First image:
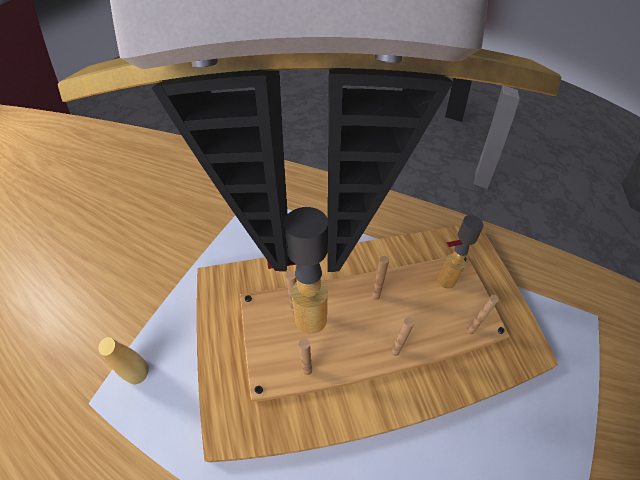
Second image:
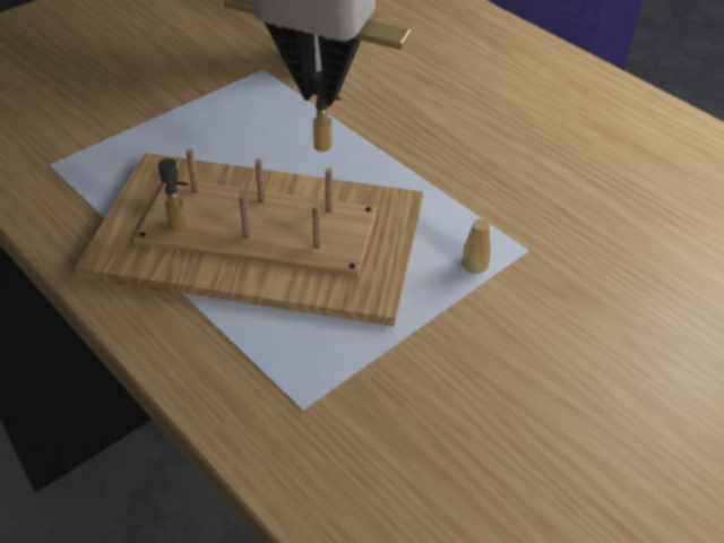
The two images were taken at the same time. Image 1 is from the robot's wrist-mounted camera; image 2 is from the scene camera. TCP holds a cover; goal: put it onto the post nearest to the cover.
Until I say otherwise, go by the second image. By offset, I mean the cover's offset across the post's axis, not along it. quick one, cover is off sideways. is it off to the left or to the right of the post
to the left
